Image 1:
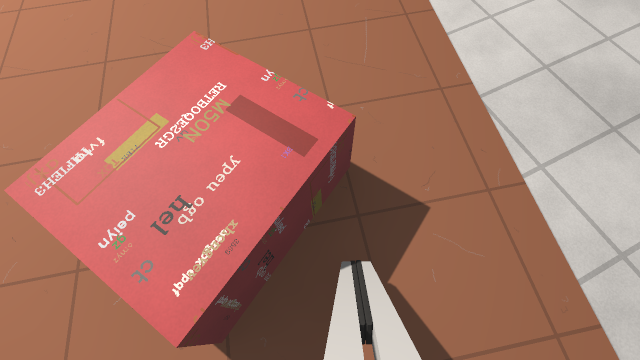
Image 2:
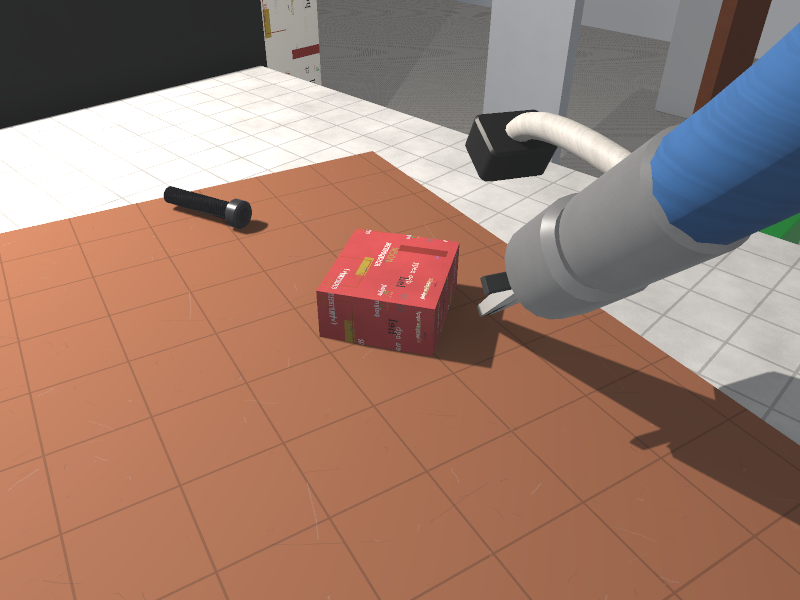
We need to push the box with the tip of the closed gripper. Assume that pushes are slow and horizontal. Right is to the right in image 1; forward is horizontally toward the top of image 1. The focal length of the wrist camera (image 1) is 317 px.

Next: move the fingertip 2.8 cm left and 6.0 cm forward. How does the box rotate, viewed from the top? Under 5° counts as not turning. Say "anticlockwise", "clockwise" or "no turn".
anticlockwise

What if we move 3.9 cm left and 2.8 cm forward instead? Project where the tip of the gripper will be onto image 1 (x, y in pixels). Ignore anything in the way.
(258, 199)

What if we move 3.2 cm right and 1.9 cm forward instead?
(435, 220)

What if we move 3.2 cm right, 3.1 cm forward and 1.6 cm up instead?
(442, 174)
